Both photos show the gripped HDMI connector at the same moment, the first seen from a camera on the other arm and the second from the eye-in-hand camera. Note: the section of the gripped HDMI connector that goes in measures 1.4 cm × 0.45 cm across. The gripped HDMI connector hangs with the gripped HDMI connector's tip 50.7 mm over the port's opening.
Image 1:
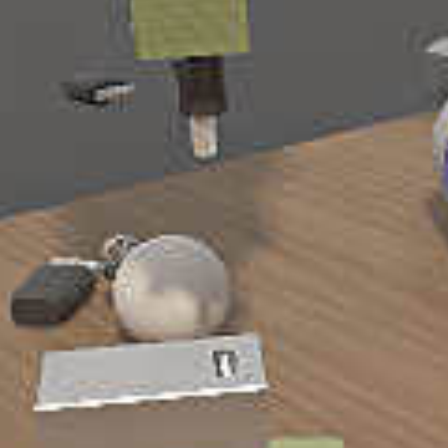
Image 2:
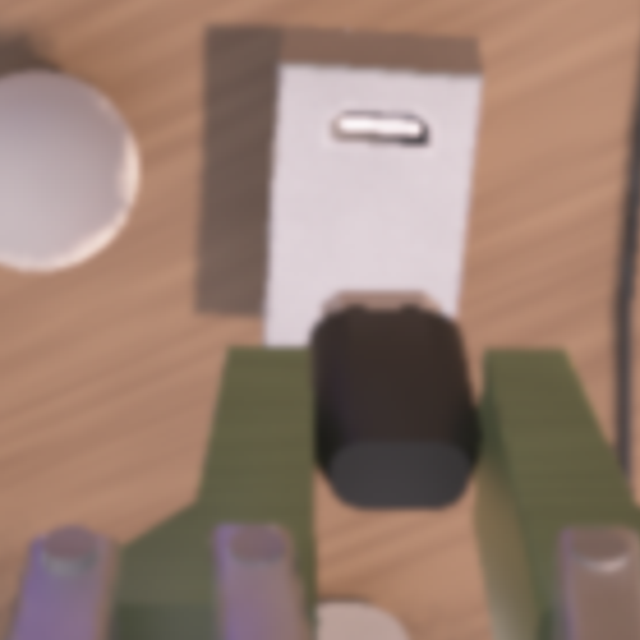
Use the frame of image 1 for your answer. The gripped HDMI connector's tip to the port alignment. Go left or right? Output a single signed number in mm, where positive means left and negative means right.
-0.8
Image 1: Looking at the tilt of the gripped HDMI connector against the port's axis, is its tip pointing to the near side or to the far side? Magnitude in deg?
far side, 3°
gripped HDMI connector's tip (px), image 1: (204, 146)
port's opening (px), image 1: (225, 362)
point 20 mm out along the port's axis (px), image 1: (218, 280)
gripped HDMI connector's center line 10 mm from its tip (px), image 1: (200, 101)
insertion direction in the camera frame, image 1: [0.04, 0.93, 0.36]
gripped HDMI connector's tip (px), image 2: (380, 306)
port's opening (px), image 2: (380, 128)
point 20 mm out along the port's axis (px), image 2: (381, 187)
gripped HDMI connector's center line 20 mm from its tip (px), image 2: (391, 399)
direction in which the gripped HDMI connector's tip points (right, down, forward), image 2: [0.01, -0.40, 0.92]
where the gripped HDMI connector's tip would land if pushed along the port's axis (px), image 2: (378, 132)
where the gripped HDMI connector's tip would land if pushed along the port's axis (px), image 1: (221, 362)
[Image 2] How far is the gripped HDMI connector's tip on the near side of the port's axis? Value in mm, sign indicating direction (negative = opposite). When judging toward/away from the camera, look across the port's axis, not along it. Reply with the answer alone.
-0.8
